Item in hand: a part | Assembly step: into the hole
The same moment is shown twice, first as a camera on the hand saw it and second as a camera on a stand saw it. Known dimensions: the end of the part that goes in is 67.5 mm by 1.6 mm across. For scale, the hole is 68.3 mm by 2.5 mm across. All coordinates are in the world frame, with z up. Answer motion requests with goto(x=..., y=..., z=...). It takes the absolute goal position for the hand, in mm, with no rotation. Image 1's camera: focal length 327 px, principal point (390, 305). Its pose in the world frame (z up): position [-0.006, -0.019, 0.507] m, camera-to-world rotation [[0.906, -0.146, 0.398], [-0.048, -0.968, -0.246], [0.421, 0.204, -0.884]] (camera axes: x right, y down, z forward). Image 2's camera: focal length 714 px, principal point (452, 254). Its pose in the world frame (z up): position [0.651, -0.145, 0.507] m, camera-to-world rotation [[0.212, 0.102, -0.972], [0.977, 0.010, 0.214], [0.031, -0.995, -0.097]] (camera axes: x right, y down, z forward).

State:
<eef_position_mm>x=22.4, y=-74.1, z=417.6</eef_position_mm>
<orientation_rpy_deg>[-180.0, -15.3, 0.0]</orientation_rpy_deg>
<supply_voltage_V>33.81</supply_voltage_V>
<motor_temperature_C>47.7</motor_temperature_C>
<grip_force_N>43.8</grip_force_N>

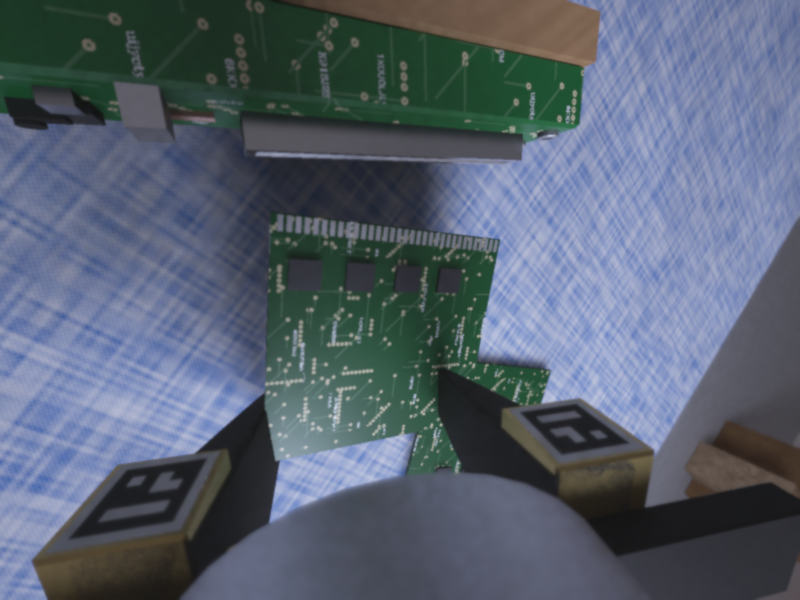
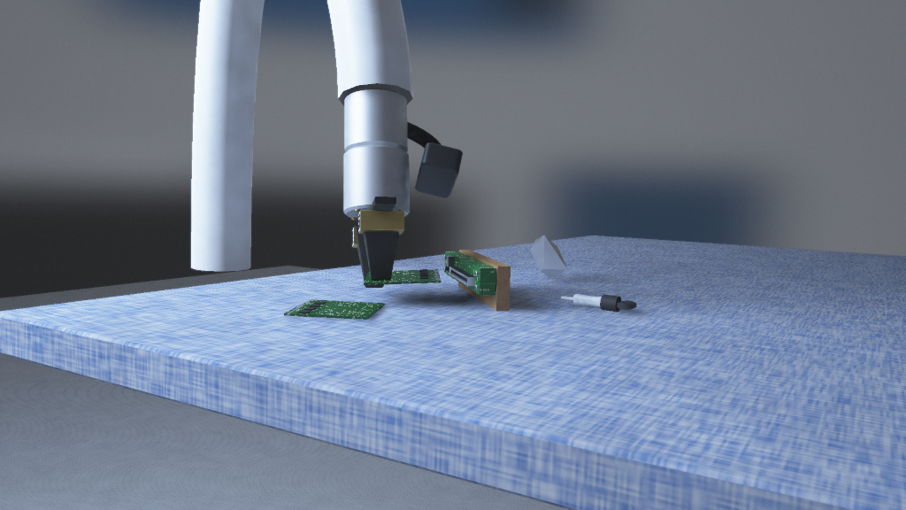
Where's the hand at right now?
x=22.4, y=-74.1, z=417.6
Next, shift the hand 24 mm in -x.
goto(x=-1.6, y=-74.1, z=417.6)
